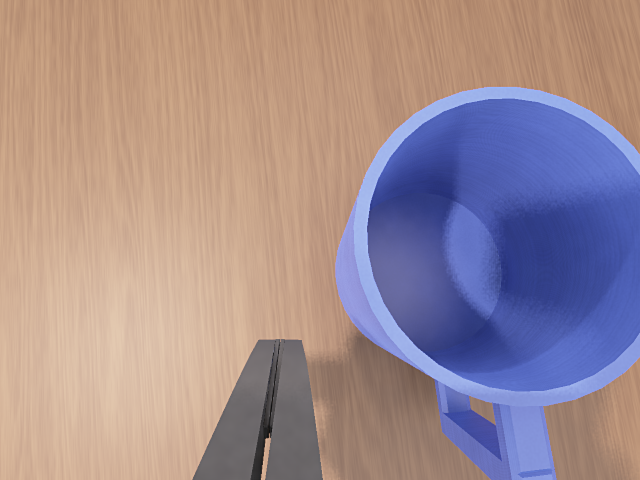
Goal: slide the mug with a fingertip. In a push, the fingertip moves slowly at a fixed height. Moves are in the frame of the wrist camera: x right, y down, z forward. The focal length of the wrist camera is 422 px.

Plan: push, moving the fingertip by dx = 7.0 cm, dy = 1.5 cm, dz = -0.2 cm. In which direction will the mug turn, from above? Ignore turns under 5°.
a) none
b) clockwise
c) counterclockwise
c

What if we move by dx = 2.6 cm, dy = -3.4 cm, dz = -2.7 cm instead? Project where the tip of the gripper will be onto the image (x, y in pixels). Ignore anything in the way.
[383, 225]

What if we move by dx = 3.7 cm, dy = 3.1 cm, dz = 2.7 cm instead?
[391, 411]
